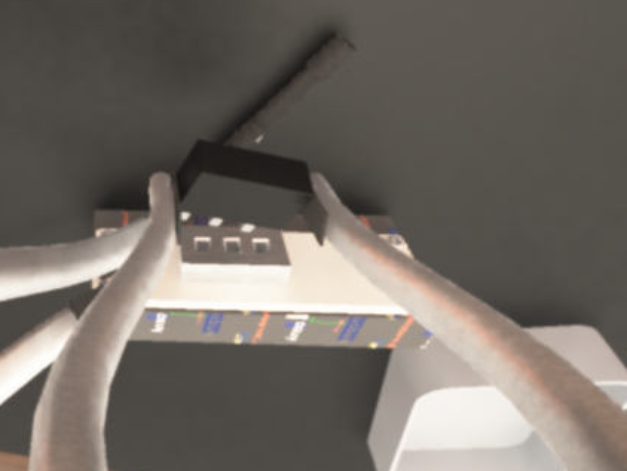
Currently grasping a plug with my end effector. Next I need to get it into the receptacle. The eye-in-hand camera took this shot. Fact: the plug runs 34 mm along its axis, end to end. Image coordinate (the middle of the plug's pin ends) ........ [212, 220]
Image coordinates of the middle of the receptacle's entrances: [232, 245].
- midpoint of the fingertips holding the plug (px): [234, 184]
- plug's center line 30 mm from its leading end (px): [250, 173]
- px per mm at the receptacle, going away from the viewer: 1.9
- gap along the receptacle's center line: 31.8 mm
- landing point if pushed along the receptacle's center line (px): [203, 274]
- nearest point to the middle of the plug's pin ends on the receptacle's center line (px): [244, 191]
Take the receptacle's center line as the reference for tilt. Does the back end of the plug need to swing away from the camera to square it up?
Yes
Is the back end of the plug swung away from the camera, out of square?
No
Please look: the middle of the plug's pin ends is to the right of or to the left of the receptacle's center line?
left
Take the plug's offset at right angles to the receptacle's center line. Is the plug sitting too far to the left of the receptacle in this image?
Yes
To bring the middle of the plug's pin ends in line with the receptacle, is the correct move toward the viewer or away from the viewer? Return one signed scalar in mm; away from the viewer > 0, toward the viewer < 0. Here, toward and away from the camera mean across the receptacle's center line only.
17.4
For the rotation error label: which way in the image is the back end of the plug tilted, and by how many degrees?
Right, 18°
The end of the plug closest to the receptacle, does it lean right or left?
It leans left.
